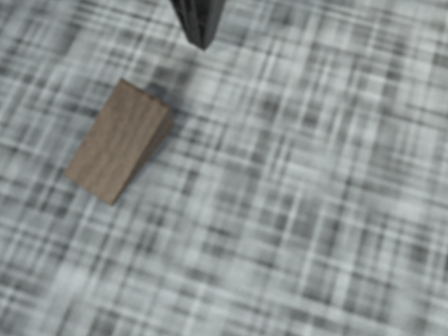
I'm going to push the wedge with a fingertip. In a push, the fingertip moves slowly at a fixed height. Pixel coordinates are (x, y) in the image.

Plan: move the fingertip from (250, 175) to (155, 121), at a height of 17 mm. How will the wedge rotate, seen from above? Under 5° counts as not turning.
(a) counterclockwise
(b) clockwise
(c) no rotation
a
